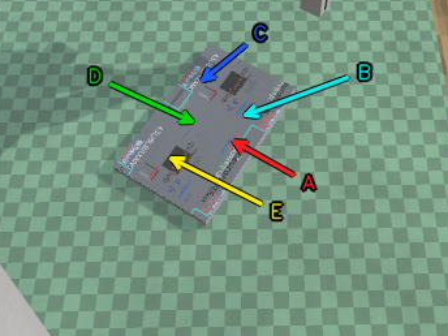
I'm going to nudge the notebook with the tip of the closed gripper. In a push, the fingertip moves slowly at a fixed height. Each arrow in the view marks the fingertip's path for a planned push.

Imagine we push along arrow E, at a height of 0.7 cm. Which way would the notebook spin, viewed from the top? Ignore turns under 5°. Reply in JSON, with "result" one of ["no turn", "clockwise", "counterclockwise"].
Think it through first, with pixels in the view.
The push goes from (260, 203) to (172, 158).
In the view, it goes mostly left.
The center of mass is at (208, 127).
The push's line passes below the center of mass.
Pushing left, below the center of mass, turns it clockwise.
Answer: {"result": "clockwise"}
